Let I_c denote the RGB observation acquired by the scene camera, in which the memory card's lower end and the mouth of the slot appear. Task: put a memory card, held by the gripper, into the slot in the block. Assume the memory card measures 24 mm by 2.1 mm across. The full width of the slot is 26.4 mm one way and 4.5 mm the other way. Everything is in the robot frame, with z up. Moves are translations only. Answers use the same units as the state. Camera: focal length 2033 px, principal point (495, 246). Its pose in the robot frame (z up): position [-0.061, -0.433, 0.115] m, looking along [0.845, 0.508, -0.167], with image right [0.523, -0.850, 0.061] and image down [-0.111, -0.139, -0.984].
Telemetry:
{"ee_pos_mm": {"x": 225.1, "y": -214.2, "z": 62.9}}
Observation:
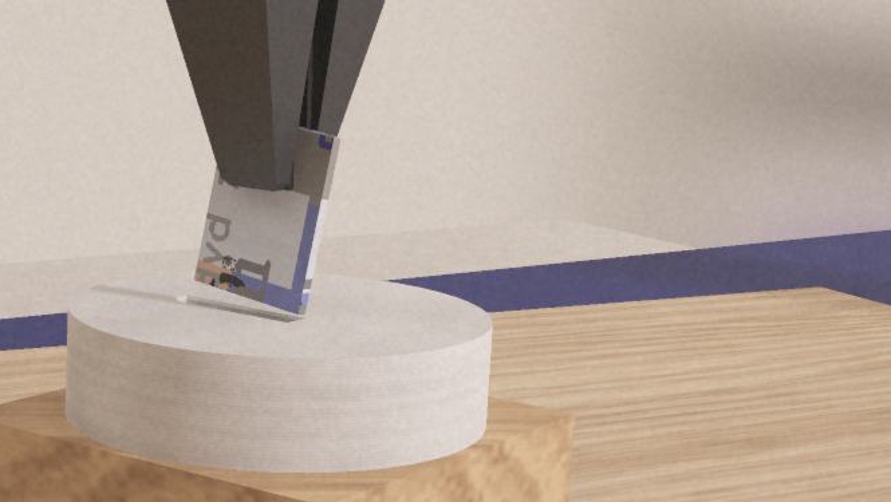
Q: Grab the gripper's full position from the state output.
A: {"x": 225.1, "y": -214.2, "z": 62.9}

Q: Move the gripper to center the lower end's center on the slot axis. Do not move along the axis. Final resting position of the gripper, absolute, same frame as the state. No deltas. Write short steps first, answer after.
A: Now at {"x": 225.1, "y": -214.2, "z": 62.9}
Move by {"x": 0.0, "y": 2.8, "z": 0.0}
x: 225.1 + 0.0 = 225.1
y: -214.2 + 2.8 = -211.4
z: 62.9 + 0.0 = 62.9
=> {"x": 225.1, "y": -211.4, "z": 62.9}

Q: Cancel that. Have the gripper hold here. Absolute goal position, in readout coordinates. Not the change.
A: {"x": 225.1, "y": -214.2, "z": 62.9}
